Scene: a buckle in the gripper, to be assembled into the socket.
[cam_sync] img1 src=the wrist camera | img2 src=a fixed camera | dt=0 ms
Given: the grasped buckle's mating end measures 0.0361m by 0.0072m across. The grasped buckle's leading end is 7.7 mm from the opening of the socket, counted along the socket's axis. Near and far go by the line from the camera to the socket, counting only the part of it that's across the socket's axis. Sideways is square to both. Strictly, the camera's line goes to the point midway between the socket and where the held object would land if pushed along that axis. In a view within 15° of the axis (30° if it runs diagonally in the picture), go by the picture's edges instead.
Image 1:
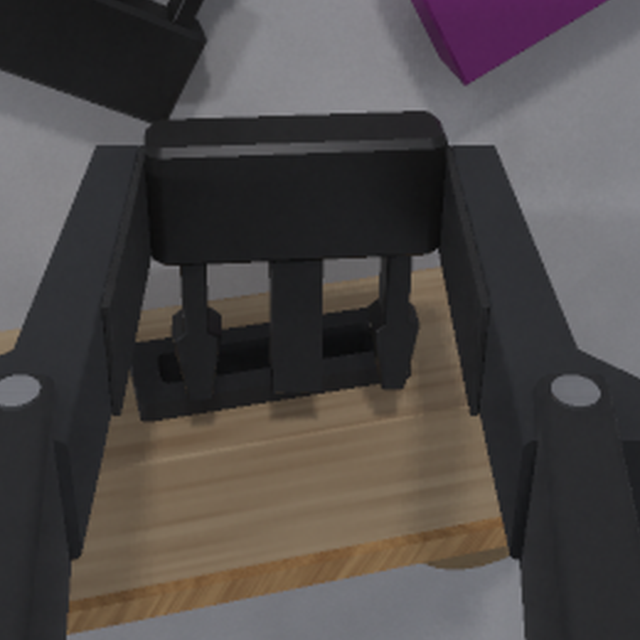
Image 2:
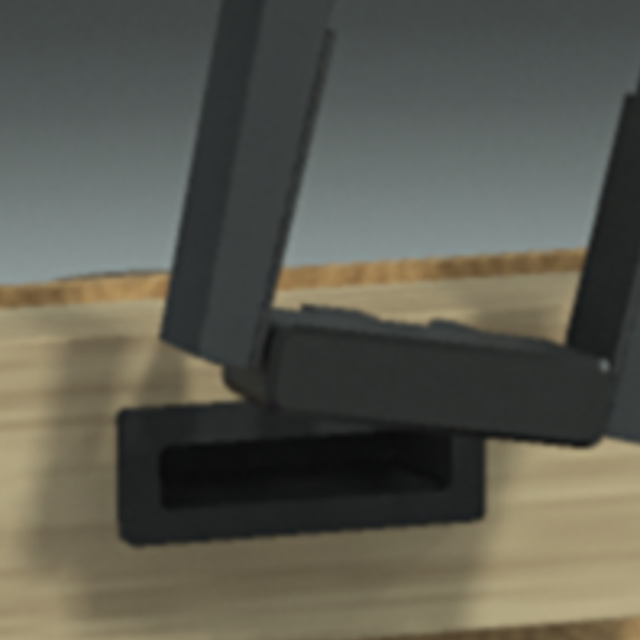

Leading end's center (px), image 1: x=295, y=379
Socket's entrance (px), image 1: x=268, y=352
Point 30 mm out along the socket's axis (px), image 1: x=266, y=196
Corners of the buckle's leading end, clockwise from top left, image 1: x=187, y=369, x=398, y=359, x=405, y=389, x=187, y=400
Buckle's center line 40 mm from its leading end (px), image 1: x=295, y=145
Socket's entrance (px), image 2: x=306, y=468
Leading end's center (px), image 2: x=323, y=336
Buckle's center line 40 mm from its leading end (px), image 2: x=436, y=385
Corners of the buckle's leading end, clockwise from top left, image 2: x=197, y=290, x=458, y=320, x=448, y=380, x=188, y=351
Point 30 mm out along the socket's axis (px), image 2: x=387, y=510
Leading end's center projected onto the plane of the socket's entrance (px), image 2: x=303, y=327
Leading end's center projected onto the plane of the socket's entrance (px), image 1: x=295, y=418

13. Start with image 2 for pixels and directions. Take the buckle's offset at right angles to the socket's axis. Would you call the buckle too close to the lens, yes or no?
Yes

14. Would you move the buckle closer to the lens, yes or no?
No

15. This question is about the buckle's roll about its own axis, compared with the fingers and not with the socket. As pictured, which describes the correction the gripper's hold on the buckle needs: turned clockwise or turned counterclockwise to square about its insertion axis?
It needs to be turned clockwise.

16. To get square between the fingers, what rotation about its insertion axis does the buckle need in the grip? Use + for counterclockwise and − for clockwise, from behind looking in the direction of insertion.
-4°

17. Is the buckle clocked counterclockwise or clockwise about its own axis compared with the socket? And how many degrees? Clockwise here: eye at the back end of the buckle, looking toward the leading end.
Clockwise, 10°

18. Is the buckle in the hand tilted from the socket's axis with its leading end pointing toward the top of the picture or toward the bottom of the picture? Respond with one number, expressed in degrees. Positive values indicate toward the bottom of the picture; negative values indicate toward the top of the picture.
0

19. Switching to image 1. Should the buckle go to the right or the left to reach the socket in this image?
The left

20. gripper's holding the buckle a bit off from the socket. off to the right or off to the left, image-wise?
to the right
